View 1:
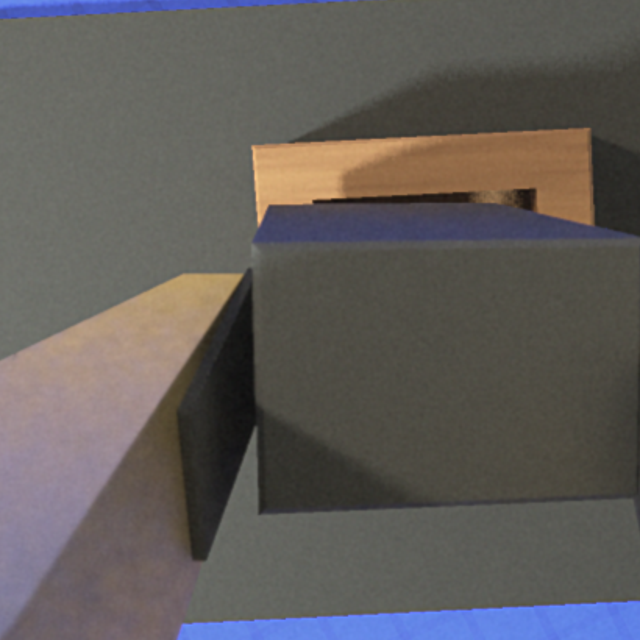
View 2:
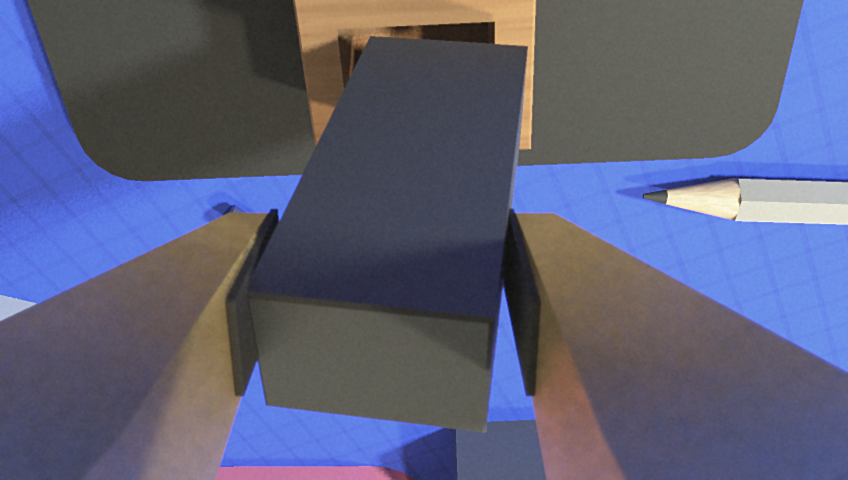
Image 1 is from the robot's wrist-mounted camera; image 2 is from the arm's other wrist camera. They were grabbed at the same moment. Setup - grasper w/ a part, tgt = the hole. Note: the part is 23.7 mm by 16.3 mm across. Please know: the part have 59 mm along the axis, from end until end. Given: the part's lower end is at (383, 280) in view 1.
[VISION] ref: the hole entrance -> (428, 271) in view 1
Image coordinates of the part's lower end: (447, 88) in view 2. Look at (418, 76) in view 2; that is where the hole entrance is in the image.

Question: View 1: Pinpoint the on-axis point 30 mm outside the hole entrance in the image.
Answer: (414, 307)

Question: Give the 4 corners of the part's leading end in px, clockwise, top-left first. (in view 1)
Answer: (273, 208), (489, 206), (489, 349), (276, 354)

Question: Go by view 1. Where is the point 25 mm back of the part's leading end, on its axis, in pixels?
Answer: (404, 308)

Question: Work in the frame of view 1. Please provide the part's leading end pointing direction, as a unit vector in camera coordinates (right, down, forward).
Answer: [-0.15, -0.13, 0.98]

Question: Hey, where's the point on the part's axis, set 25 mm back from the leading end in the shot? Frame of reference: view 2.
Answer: (423, 177)

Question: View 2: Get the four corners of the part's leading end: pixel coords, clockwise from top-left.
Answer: (374, 37), (524, 47), (517, 137), (377, 126)

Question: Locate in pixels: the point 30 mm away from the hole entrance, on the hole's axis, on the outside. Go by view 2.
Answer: (416, 178)

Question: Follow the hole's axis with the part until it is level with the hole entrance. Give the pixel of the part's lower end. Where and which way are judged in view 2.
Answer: (447, 74)

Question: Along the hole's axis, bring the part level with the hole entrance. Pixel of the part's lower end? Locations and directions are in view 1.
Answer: (387, 275)

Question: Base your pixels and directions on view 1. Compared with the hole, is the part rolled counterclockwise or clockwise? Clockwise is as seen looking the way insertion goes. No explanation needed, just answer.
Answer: clockwise

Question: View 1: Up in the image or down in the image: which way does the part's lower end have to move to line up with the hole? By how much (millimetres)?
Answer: 0 mm

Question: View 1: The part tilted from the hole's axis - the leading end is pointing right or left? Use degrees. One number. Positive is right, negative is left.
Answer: -9

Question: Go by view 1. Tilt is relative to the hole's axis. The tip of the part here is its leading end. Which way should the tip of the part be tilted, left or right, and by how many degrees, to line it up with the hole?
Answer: Right, 9 degrees

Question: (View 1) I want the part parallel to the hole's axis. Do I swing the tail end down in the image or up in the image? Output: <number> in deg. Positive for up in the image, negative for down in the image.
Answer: -1

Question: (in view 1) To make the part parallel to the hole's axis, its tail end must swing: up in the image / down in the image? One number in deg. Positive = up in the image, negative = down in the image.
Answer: -1
